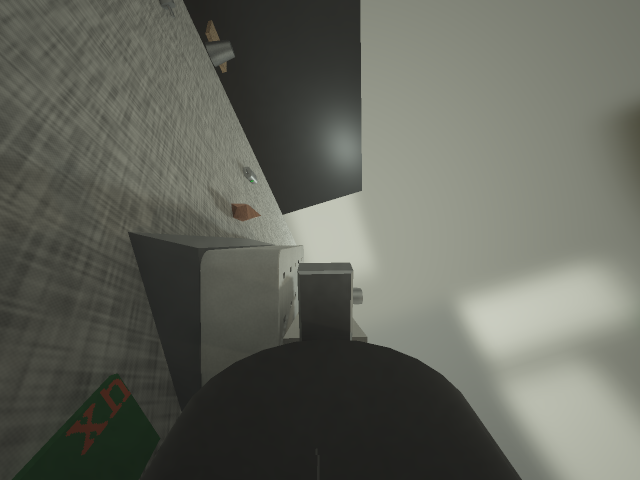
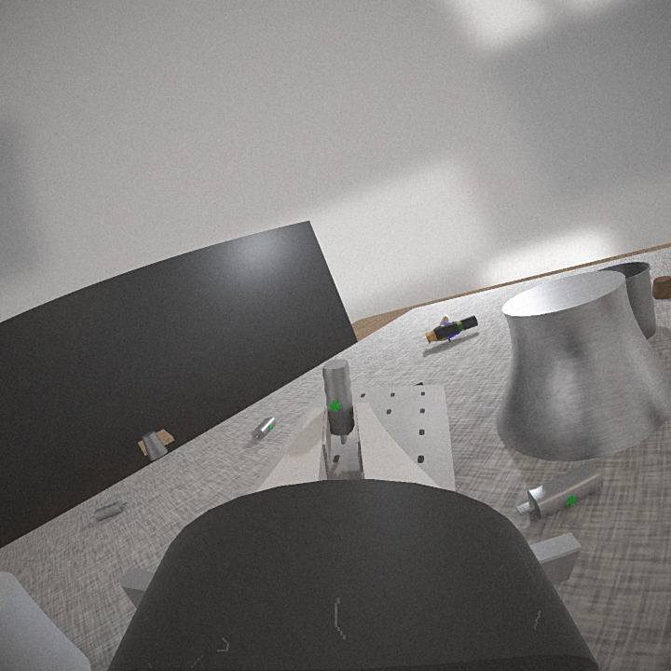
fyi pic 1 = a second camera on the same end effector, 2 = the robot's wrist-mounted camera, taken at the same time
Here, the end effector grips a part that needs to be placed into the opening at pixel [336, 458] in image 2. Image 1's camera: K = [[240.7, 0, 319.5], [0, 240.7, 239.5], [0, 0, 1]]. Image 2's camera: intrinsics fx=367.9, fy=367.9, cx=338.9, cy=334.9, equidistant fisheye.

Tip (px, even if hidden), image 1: [304, 296]
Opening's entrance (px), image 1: [295, 294]
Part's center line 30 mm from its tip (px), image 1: [353, 295]
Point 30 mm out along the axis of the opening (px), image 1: [346, 293]
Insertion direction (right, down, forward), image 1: [-1.00, 0.01, 0.00]
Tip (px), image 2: [344, 441]
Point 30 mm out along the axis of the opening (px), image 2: [327, 392]
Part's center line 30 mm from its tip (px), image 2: [336, 374]
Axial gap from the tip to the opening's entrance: 5.1 mm
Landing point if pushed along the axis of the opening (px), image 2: [345, 451]
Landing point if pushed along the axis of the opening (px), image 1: [296, 296]
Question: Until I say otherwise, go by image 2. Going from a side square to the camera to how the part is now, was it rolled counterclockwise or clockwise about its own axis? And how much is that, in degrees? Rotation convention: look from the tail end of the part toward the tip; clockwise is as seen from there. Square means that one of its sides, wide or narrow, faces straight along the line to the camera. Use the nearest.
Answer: Unclear from this view: somewhere between 31° clockwise and 5° counterclockwise. I'd look again from closer, or from another side.
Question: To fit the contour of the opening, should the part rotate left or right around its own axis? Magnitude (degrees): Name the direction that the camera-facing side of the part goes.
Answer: Unclear from this view: probably between 28° left and 8° right. A closer look or another angle would help.
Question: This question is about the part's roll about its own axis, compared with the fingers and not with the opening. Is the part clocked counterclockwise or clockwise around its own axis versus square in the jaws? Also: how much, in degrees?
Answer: Hard to tell from this view: somewhere between 21° clockwise and 15° counterclockwise. A closer look or another angle would help.
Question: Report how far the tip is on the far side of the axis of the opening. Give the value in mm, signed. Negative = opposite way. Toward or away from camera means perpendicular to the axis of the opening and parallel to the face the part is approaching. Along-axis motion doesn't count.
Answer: +4.9
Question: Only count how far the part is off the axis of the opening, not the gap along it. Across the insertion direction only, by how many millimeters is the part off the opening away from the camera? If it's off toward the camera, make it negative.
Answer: +4.9 mm
